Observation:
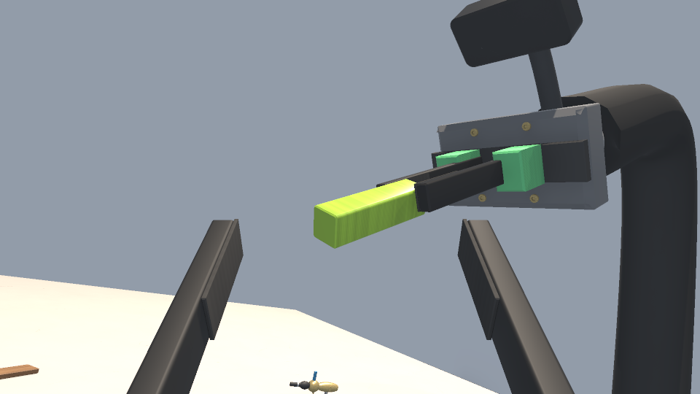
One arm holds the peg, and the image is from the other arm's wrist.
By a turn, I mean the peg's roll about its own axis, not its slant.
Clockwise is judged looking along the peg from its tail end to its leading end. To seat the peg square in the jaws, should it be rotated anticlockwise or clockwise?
clockwise

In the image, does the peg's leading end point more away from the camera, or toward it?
toward
